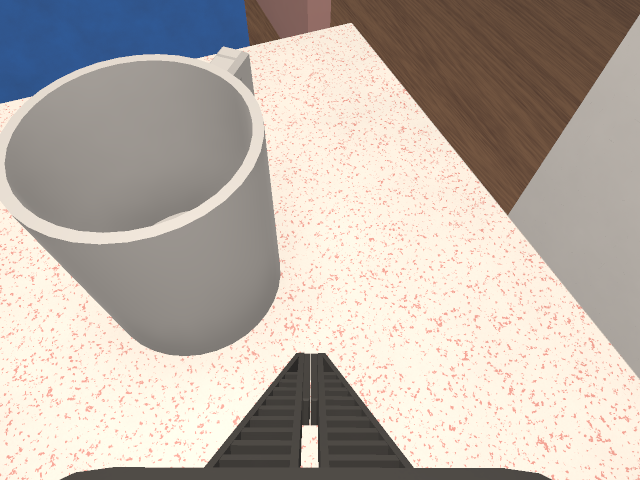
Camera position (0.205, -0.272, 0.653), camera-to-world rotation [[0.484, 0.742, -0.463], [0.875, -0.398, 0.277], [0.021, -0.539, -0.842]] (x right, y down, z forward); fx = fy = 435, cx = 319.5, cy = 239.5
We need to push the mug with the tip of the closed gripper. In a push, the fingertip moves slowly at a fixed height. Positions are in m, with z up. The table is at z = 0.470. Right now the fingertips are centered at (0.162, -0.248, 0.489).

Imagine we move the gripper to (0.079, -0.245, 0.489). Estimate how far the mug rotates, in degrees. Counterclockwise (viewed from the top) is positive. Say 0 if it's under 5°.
31

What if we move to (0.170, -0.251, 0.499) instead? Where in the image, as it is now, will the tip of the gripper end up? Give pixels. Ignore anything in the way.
(313, 380)

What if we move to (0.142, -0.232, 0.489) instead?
(322, 303)

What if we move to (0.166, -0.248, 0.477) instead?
(315, 382)

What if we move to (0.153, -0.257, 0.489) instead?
(279, 355)
